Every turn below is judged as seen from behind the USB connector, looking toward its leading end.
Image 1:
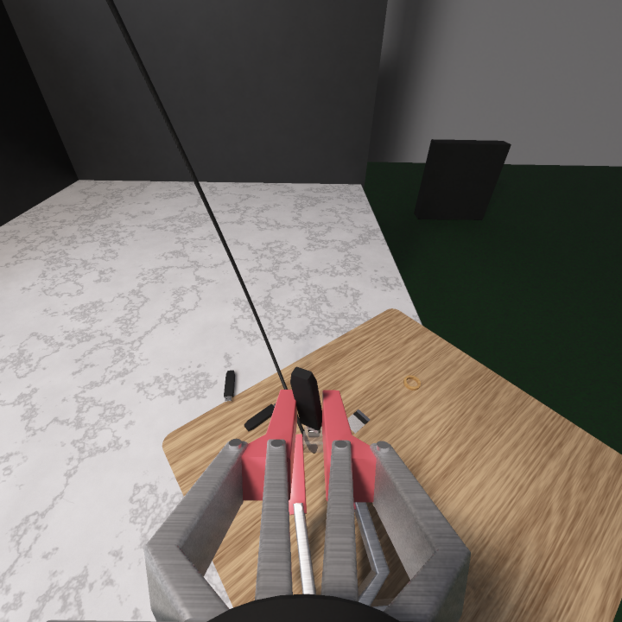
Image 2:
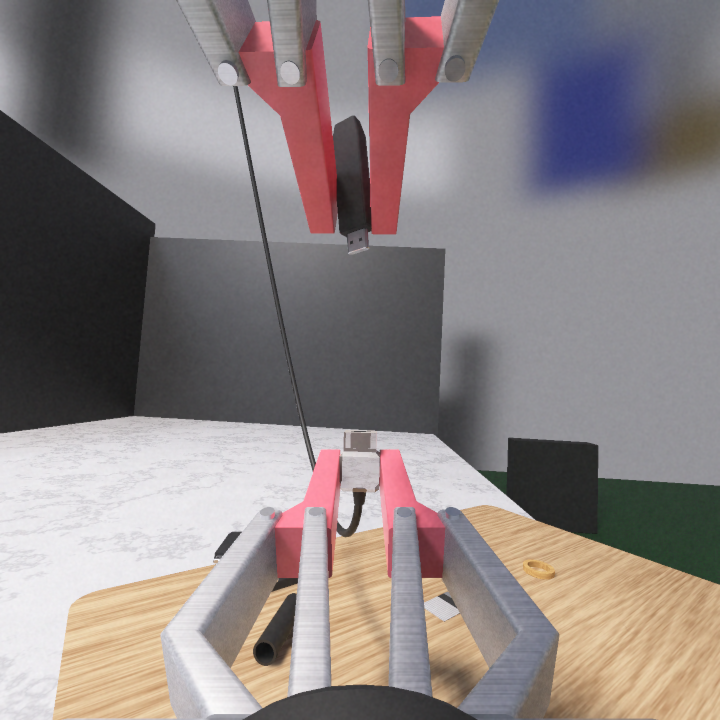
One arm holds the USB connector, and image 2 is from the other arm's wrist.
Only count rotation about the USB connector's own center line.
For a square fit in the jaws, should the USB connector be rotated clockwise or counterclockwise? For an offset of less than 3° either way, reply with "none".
counterclockwise
